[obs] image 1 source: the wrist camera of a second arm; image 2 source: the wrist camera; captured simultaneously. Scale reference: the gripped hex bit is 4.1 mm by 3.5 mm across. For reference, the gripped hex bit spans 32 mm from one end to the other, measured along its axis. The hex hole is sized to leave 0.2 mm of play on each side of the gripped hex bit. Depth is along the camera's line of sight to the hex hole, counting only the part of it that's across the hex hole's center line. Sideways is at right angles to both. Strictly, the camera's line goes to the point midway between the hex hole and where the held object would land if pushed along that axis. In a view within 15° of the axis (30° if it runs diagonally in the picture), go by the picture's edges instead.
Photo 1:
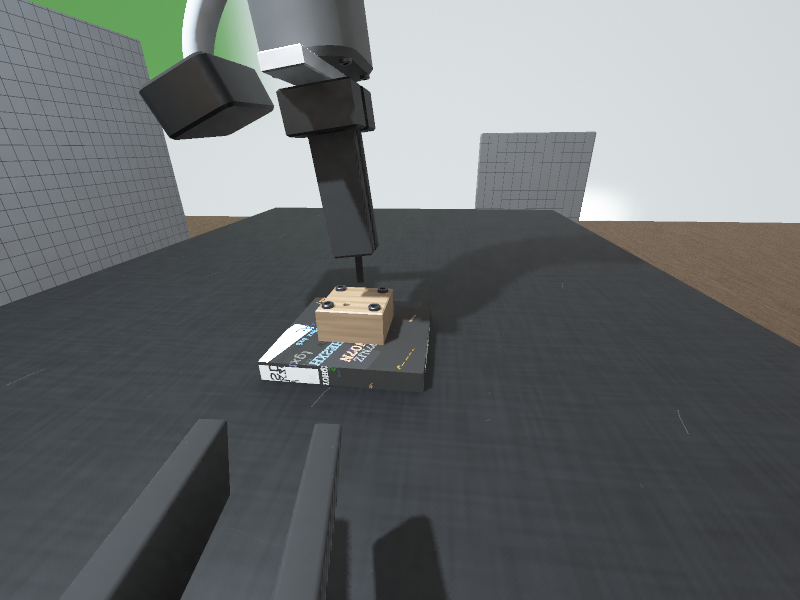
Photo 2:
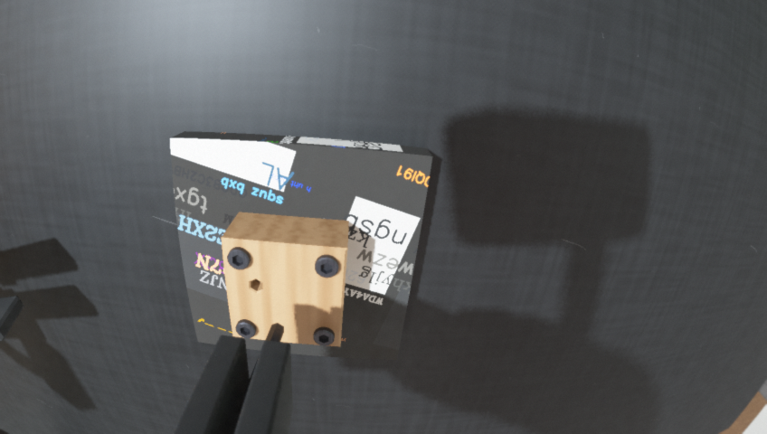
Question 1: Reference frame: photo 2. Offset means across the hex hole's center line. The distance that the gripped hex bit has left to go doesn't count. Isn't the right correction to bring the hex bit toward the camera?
Yes
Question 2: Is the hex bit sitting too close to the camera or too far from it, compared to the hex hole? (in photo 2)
Too far
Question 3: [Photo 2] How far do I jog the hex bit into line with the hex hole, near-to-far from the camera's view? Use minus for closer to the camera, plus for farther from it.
-4 mm
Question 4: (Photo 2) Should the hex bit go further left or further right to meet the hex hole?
left
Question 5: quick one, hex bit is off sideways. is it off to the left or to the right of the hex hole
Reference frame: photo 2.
to the right
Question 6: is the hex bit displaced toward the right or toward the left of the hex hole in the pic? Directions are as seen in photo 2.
toward the right
